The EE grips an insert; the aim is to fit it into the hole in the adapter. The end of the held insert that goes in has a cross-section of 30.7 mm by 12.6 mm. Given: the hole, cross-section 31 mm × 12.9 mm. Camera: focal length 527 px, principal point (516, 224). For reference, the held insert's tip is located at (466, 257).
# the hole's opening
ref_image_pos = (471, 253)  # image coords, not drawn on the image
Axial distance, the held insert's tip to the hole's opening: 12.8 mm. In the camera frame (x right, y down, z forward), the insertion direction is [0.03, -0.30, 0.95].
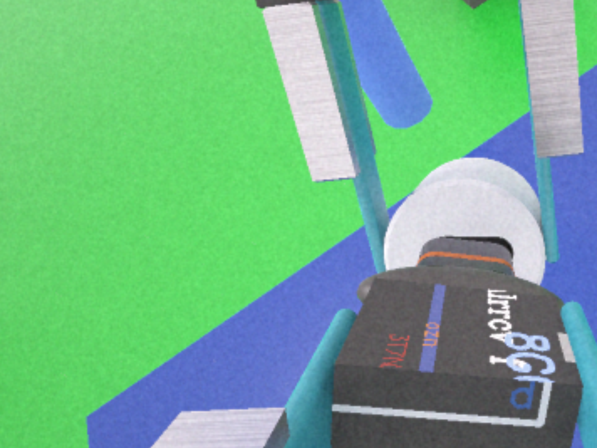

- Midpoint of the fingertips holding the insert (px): (461, 335)
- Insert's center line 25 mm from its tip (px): (464, 288)
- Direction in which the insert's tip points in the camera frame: [-0.07, -0.30, 0.95]
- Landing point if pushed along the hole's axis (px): (470, 244)

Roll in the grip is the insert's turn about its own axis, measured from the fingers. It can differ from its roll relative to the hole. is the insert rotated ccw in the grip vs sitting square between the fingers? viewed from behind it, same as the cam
no

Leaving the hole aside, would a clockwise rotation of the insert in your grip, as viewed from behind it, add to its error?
Yes

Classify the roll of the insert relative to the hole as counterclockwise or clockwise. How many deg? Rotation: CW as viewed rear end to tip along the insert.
8° clockwise

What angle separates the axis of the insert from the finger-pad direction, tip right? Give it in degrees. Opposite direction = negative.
0

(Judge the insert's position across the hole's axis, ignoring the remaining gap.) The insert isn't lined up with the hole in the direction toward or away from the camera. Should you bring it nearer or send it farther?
Farther

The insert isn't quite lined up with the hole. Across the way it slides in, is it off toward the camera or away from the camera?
toward

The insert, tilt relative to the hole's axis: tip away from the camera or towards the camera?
Away
